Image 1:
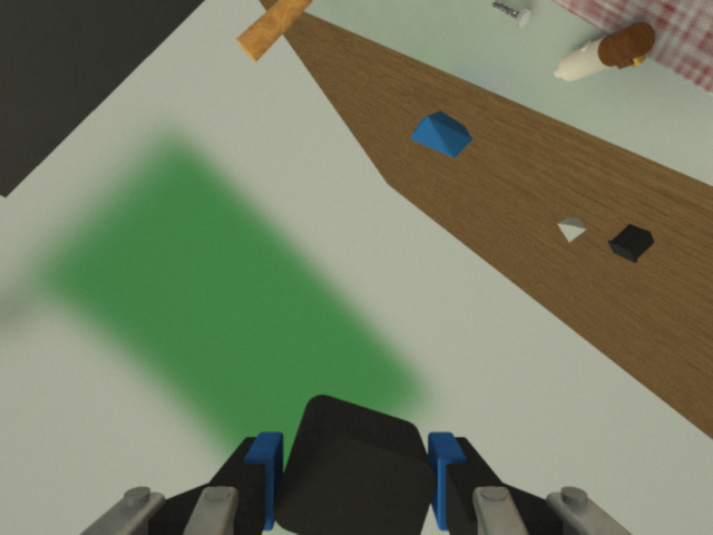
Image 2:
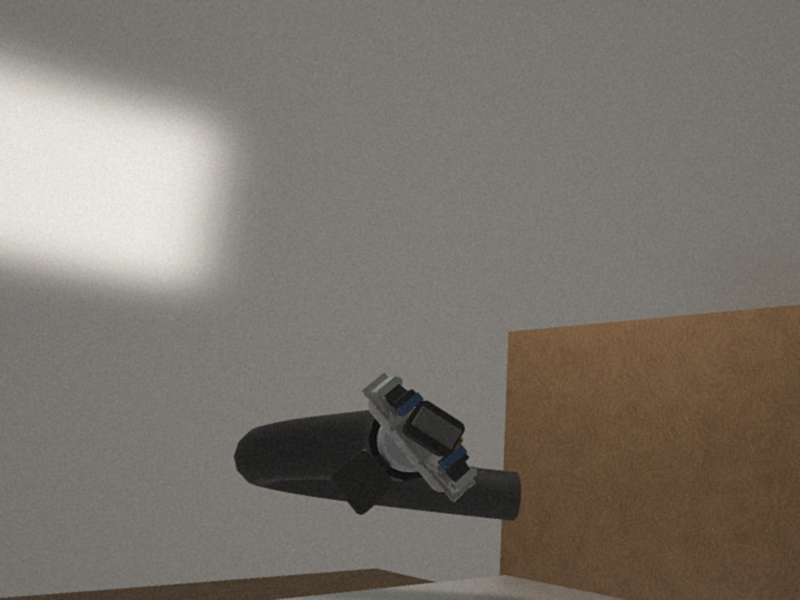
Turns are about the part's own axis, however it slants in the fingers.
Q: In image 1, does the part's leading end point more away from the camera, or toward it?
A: Away
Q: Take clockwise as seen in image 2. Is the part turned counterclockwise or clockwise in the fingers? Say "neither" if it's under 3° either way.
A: Counterclockwise
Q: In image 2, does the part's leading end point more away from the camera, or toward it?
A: Toward
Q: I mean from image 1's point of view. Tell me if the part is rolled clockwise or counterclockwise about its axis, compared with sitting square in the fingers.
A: Clockwise
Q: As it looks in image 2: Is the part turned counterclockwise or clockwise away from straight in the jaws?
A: Counterclockwise
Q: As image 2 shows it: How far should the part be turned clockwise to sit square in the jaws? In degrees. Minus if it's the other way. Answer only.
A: 17.9
